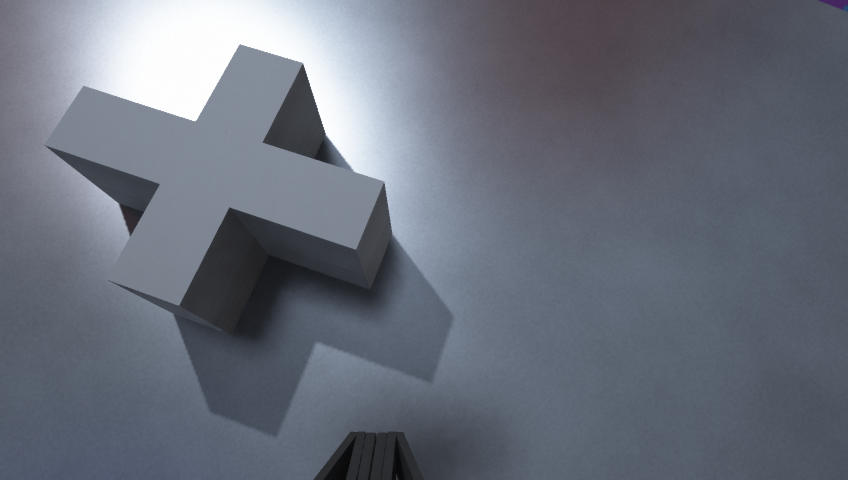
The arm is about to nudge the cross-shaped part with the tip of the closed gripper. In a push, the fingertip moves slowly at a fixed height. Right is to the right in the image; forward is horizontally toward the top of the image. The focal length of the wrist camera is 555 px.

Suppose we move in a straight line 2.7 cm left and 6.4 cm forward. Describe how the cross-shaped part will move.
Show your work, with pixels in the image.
The push goes from [377, 450] to [276, 179].
In the image, it goes mostly up.
The center of mass is at [235, 193]. Projected to the push's height, it's at [231, 188].
The push's line passes right of the center of mass.
Pushing up, right of the center of mass, turns it counterclockwise.
Answer: It slides, and turns counterclockwise by about 20° (seen from above).
